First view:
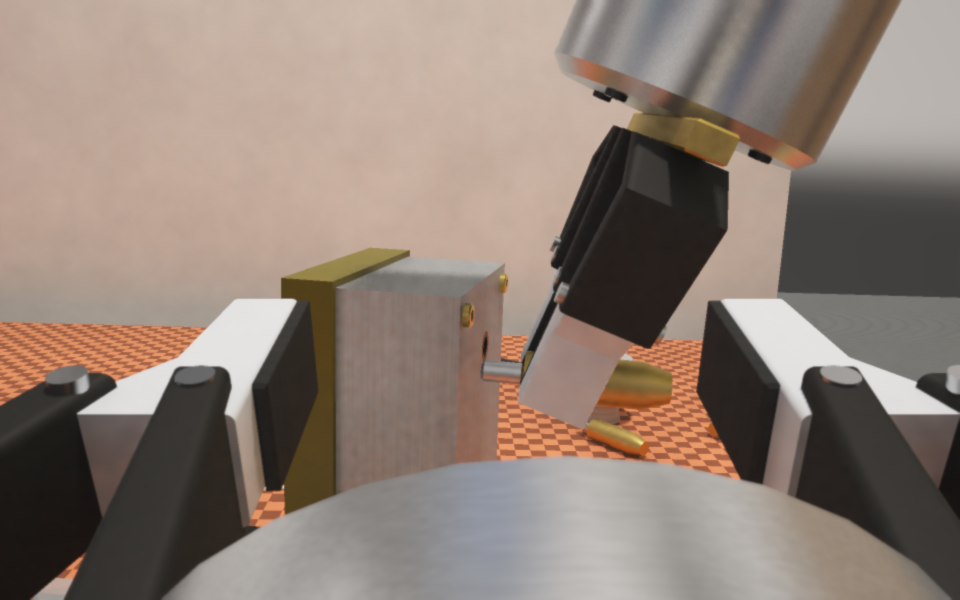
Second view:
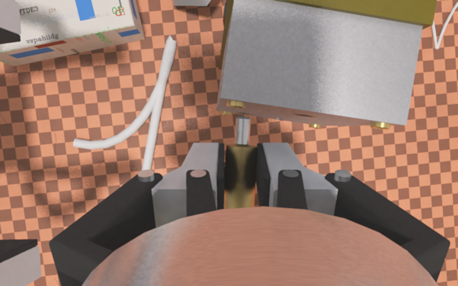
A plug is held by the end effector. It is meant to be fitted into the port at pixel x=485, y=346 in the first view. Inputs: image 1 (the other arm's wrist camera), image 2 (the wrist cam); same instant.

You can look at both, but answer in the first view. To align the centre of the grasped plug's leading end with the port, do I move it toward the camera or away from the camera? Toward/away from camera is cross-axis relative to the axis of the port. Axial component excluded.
away
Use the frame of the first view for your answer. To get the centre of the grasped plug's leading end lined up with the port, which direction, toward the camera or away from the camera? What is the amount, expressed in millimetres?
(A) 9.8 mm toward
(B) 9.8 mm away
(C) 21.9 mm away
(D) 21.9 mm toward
C
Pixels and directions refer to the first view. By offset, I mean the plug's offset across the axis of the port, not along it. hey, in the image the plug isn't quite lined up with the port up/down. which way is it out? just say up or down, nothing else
down
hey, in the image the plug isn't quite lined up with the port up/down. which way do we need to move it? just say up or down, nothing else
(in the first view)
up
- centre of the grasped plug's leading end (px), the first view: [481, 370]
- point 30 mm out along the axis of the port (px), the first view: [591, 355]
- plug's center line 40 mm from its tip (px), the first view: [640, 385]
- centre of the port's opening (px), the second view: [304, 115]
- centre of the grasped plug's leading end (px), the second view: [243, 116]
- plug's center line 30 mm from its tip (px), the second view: [239, 195]
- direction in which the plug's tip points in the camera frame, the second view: [0.05, -1.00, -0.08]
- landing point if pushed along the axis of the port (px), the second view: [245, 106]
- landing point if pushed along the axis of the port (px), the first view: [467, 369]
